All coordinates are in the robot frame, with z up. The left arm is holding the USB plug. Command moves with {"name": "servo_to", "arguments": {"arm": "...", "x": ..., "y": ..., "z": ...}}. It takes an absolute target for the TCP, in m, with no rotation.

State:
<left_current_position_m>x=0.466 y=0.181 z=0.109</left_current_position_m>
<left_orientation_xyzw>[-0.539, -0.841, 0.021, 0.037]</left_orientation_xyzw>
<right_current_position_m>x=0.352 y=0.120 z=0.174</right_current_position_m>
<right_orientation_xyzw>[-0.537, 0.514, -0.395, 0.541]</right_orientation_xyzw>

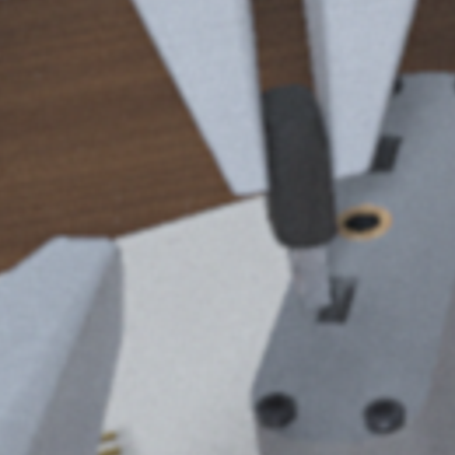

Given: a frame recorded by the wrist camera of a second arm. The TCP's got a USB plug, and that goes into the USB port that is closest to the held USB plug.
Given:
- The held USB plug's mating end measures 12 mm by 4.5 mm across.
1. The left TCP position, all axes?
x=0.466 y=0.181 z=0.109
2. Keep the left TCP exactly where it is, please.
{"name": "servo_to", "arguments": {"arm": "left", "x": 0.466, "y": 0.181, "z": 0.109}}
